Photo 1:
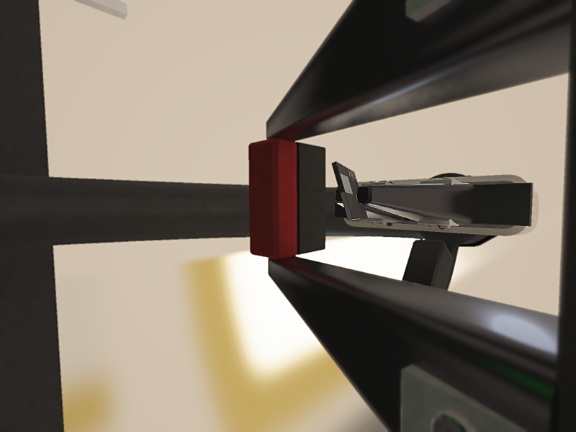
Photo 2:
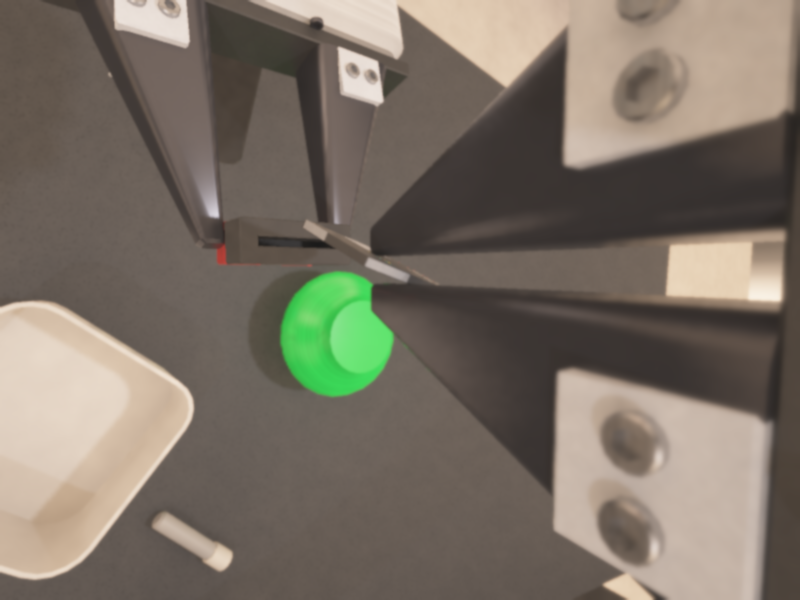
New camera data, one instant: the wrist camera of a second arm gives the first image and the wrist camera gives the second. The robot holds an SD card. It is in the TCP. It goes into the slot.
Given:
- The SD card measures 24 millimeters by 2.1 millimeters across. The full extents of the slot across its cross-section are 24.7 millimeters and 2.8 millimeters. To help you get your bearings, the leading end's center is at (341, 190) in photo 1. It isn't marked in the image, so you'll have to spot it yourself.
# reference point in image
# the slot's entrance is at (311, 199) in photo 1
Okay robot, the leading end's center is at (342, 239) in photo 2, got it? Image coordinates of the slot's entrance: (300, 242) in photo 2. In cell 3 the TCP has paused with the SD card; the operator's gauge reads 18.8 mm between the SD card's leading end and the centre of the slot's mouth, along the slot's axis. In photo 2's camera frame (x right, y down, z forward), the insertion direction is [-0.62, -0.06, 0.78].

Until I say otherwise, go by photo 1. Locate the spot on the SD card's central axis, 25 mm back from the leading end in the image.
(356, 194)
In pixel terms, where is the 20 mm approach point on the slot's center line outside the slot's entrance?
(343, 198)
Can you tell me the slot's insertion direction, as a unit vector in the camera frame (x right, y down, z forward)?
[-0.69, 0.05, -0.72]
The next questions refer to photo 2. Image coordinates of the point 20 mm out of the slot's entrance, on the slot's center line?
(334, 238)
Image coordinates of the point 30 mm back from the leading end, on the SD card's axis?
(405, 276)
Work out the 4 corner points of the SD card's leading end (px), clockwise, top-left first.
(305, 218), (378, 251), (375, 258), (301, 226)
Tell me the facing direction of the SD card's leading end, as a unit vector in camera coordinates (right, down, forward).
[-0.54, -0.37, 0.76]
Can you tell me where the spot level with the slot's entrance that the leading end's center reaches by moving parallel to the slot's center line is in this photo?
(310, 243)
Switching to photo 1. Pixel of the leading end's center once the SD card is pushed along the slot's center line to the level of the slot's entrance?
(311, 189)
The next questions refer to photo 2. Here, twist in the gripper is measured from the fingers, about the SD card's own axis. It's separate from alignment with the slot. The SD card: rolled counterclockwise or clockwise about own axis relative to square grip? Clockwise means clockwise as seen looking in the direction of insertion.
Clockwise
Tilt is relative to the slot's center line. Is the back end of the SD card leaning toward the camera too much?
Yes
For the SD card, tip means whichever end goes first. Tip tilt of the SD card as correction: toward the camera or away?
As correction, the tip should be tilted 6° toward the camera.
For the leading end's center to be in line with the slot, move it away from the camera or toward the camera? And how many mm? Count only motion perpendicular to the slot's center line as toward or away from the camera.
Toward, 3 mm
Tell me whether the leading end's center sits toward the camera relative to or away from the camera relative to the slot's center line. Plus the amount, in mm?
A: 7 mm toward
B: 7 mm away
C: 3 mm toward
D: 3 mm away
D
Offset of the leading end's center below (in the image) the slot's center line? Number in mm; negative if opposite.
0
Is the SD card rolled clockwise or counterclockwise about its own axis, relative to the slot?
Clockwise
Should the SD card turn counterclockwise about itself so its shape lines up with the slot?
Yes
